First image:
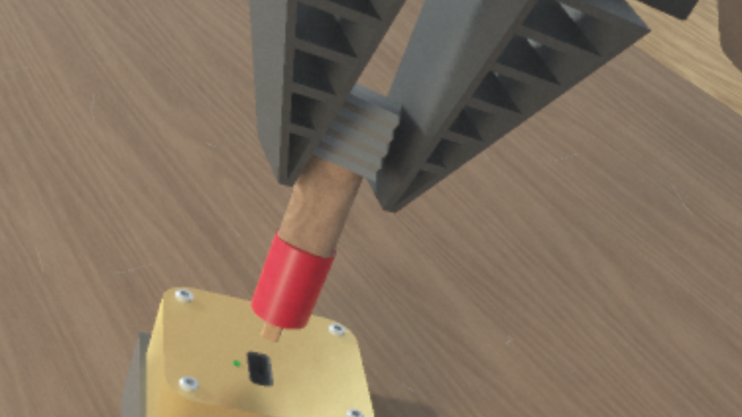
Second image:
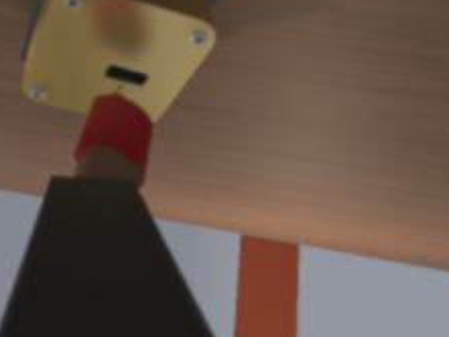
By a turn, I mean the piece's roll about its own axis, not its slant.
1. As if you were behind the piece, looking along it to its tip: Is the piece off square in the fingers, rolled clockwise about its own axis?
yes
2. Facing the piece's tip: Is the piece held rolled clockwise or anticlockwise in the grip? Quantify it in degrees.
anticlockwise, 30 degrees
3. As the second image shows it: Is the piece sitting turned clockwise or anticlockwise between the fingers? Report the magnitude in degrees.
clockwise, 30 degrees
